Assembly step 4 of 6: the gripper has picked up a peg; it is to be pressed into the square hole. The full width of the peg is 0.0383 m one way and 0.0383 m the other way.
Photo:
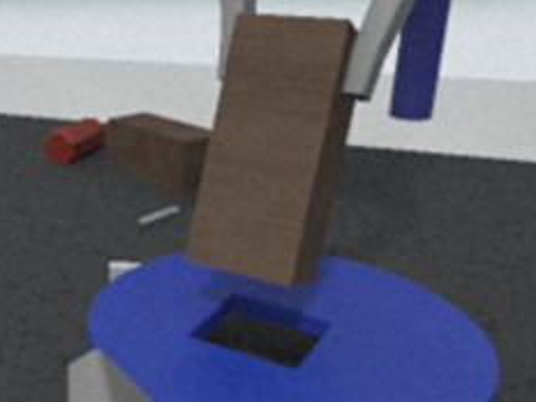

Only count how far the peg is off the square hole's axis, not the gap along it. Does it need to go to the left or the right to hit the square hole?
right

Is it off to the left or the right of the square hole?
left

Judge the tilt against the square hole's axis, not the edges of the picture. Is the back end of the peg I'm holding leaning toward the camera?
No.

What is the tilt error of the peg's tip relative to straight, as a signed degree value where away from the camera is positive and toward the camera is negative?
-19°

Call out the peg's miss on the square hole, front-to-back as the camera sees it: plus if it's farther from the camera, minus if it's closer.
+8.6 mm

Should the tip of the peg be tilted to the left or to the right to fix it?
The tip should be tilted to the right.
